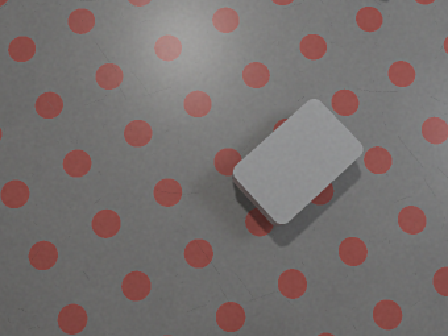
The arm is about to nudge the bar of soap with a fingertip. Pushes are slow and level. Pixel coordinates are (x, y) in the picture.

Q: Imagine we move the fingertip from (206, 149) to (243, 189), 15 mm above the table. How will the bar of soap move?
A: It slides, and turns counterclockwise by about 25° (seen from above).
